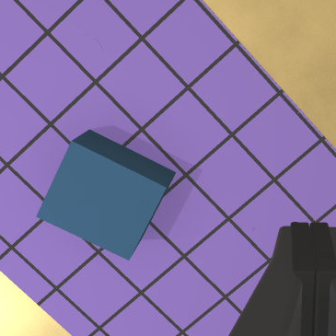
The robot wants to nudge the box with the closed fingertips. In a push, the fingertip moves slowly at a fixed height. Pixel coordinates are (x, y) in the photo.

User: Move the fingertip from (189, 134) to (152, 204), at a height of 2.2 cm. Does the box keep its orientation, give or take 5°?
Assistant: No.
